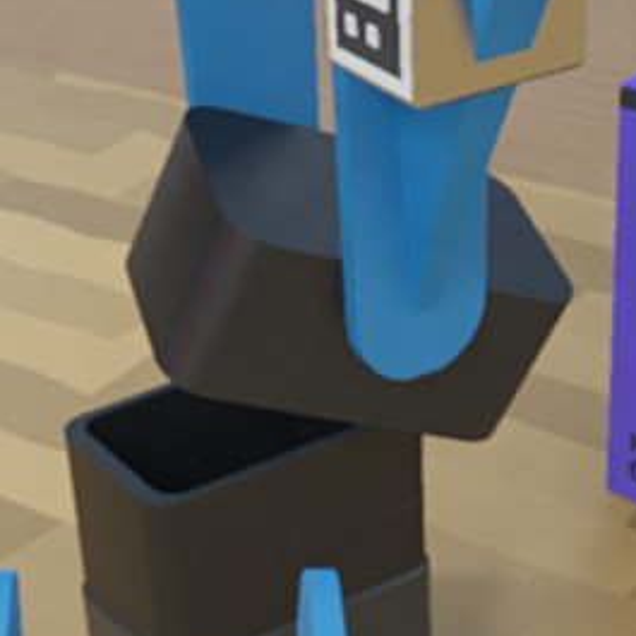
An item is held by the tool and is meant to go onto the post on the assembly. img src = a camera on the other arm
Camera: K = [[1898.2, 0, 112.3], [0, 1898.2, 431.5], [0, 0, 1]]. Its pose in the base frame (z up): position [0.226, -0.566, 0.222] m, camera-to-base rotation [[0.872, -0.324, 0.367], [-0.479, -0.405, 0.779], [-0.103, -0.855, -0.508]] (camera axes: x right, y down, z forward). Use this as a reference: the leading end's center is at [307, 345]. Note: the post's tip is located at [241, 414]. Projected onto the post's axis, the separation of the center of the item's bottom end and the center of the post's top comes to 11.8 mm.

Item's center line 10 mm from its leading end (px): [340, 278]
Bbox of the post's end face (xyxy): [53, 327, 434, 513]
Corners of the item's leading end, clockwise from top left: [115, 244], [430, 306], [506, 450], [163, 392]
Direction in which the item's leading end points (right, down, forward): [-0.33, 0.76, 0.56]
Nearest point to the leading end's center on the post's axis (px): [235, 331]
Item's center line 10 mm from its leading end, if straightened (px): [303, 271]
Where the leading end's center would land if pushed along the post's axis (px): [312, 429]
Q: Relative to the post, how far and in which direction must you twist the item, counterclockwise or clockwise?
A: Twist it 17° counterclockwise.
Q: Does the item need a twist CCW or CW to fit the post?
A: It needs a 17° twist CCW.
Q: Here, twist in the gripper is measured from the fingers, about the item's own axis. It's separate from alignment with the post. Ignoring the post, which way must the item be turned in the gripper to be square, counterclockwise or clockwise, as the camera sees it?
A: It must be turned counterclockwise in the gripper.
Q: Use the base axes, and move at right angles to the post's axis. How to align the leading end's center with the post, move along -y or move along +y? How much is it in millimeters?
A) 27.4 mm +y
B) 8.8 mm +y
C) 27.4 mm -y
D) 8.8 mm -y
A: B
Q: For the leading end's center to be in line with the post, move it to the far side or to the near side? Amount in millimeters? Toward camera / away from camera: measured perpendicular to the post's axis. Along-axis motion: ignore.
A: 5.0 mm to the far side
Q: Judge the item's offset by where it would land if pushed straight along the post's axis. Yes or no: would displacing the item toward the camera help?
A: No
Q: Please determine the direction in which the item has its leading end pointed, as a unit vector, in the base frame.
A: [-0.33, 0.28, -0.90]
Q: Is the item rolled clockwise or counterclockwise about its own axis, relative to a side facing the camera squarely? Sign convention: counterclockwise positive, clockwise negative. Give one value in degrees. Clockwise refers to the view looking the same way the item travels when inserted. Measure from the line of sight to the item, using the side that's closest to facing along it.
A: 29
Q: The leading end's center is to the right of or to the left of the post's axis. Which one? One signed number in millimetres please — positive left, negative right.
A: -8.7
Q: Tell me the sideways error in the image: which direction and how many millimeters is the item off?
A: Right, 8.7 mm
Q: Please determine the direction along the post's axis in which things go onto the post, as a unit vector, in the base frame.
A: [0.00, 0.00, -1.00]
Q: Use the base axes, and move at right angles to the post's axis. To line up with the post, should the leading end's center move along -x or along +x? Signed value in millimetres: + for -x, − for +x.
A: 4.9
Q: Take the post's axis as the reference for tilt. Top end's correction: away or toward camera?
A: away
